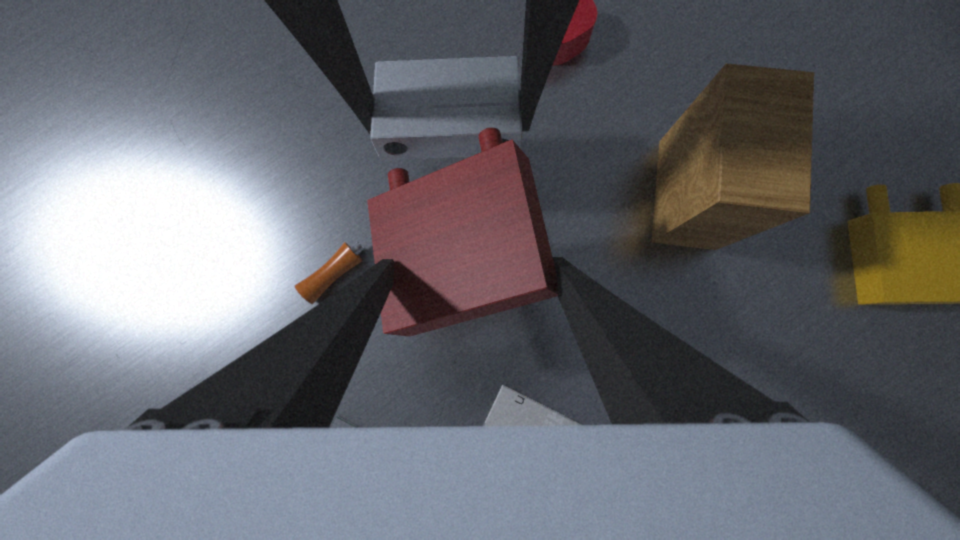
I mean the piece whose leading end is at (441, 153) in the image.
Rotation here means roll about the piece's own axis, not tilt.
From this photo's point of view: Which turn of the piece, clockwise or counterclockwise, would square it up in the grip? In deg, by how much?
Clockwise, 26°
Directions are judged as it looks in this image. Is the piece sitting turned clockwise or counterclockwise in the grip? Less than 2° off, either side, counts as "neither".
Counterclockwise
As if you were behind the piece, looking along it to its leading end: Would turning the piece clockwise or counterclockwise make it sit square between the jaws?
Clockwise
